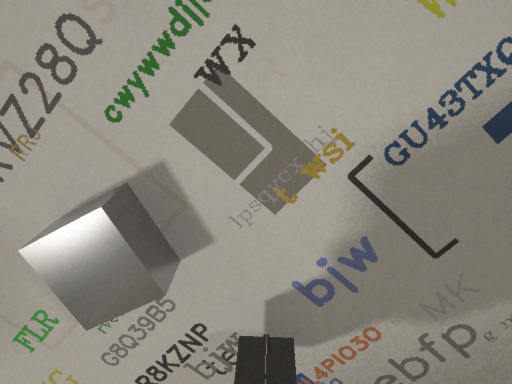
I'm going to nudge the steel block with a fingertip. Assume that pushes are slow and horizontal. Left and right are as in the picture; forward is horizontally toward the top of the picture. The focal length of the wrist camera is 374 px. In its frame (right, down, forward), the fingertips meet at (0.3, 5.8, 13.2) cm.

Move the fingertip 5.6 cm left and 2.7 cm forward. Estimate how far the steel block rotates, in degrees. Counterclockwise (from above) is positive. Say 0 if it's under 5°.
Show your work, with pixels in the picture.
The push goes from (265, 357) to (97, 290).
In the picture, it goes mostly left.
The center of mass is at (106, 256).
The push's line passes below the center of mass.
Pushing left, below the center of mass, turns it clockwise.
Answer: -29
